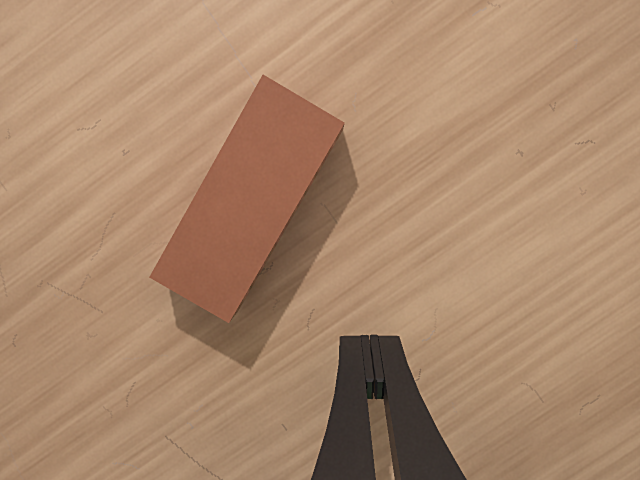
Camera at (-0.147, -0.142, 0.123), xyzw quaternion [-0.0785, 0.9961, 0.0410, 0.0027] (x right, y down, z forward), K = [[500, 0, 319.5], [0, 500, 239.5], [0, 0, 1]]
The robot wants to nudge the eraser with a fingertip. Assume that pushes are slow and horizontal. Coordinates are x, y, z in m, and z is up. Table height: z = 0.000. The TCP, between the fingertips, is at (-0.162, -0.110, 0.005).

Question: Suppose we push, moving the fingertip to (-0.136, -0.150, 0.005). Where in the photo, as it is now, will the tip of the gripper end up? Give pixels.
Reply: (287, 157)

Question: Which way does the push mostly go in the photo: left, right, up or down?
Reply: up

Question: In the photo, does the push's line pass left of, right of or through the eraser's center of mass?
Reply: Right of it

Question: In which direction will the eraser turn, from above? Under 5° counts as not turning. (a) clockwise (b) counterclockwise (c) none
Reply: b

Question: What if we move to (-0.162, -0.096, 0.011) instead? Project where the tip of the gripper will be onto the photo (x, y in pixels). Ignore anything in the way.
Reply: (361, 410)

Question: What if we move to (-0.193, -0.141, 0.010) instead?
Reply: (528, 235)
